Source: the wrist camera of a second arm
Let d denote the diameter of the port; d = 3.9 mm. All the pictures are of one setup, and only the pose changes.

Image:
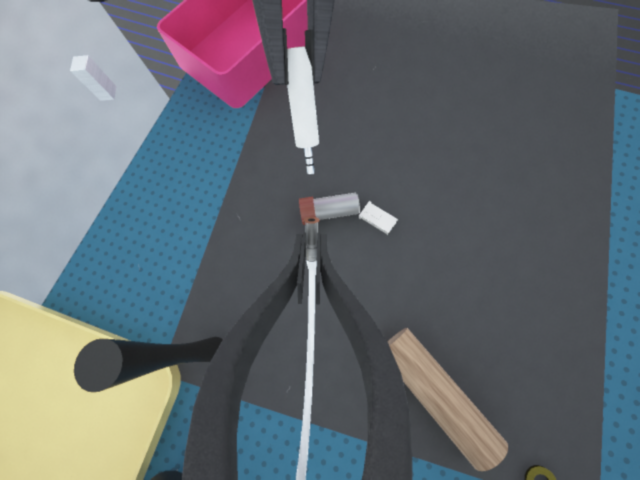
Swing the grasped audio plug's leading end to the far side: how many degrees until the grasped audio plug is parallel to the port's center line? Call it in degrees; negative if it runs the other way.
-4.2

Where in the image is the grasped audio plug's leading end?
(311, 173)

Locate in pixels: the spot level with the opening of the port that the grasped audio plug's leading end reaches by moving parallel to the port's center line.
(311, 220)

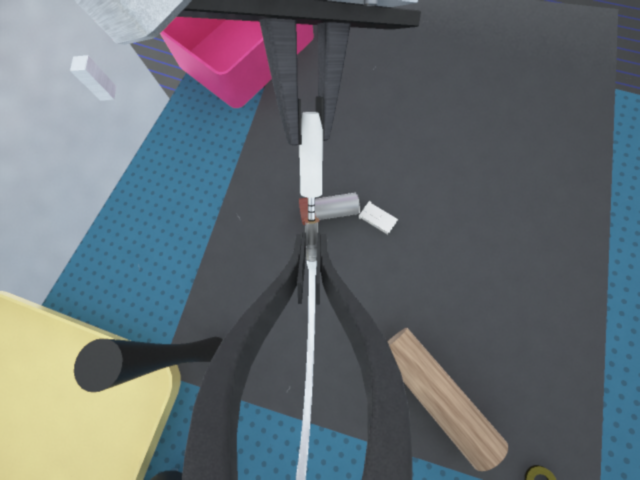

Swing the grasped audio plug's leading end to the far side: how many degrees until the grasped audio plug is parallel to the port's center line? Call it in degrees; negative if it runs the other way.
0.0

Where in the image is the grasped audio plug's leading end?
(311, 219)

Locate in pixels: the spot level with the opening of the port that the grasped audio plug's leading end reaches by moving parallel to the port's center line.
(311, 220)

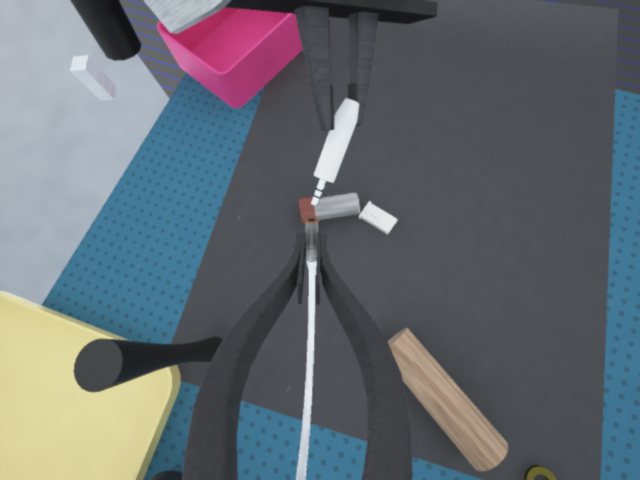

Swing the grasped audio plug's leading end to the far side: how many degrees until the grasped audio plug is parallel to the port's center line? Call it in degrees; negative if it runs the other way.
12.3

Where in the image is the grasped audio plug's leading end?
(313, 205)

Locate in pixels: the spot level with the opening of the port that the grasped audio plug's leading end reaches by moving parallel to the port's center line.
(314, 219)

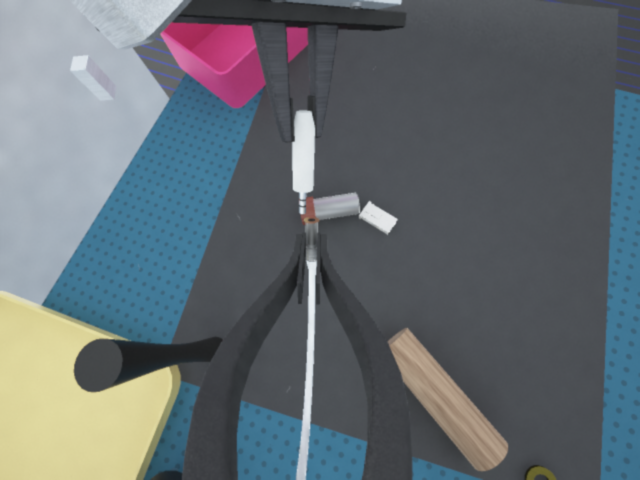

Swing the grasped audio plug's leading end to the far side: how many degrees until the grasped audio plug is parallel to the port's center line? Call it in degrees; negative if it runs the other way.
-1.3

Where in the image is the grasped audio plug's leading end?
(302, 213)

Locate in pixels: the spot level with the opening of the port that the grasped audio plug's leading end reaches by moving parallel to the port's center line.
(302, 213)

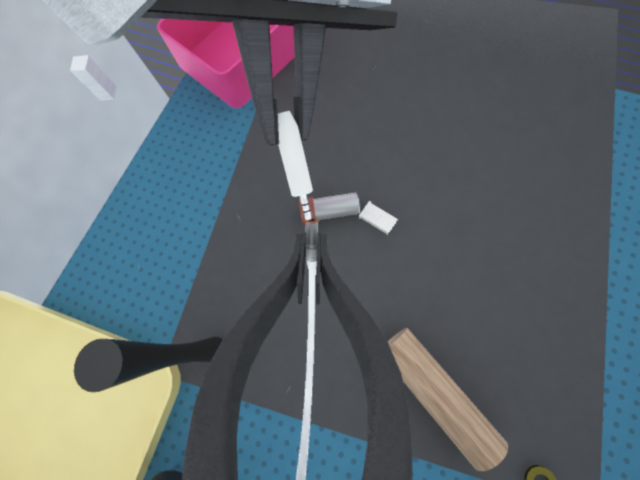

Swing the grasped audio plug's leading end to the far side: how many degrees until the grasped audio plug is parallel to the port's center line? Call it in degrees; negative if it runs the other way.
7.3

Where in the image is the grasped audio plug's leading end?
(308, 219)

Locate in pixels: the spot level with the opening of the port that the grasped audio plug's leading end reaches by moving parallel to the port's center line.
(308, 222)

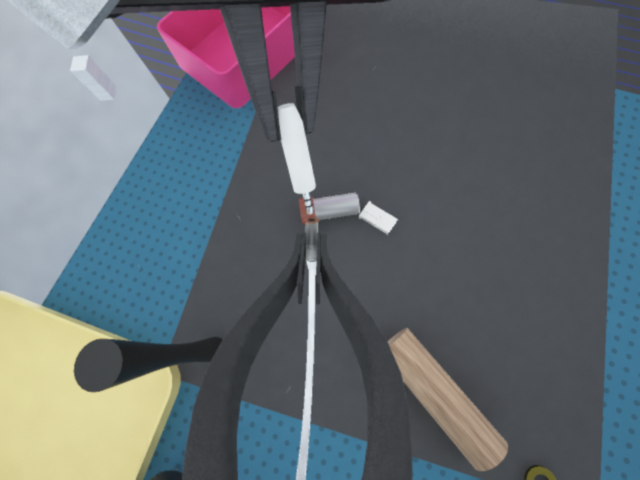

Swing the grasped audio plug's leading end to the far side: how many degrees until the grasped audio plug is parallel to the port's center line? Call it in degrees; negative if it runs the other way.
-6.9

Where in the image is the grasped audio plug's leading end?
(310, 213)

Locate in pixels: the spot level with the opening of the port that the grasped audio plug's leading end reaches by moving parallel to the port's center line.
(310, 223)

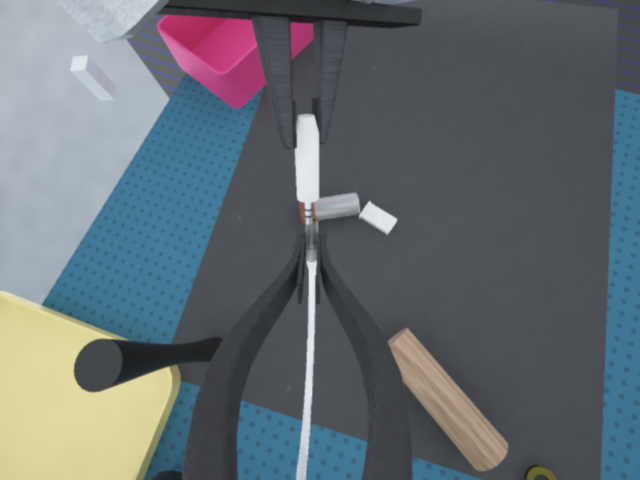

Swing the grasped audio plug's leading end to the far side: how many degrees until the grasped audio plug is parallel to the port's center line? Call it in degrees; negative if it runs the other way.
-2.3

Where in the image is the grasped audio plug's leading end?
(308, 223)

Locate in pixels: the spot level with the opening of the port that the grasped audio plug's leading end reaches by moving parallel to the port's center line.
(308, 224)

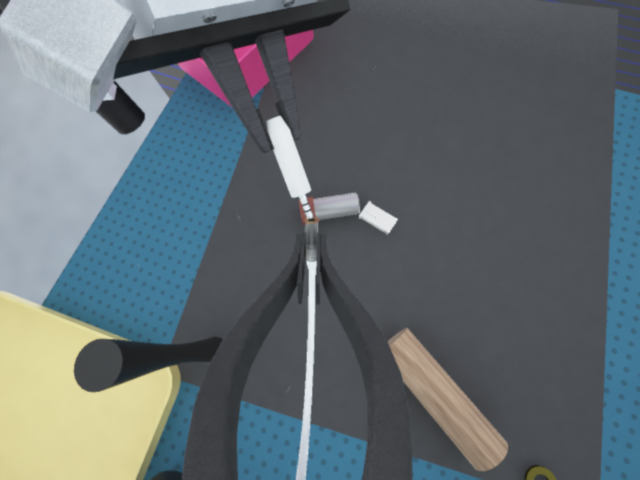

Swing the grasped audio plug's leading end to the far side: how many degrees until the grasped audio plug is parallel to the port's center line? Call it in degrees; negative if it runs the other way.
7.8

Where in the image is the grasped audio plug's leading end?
(310, 218)

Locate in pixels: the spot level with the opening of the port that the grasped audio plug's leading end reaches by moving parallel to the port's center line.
(310, 219)
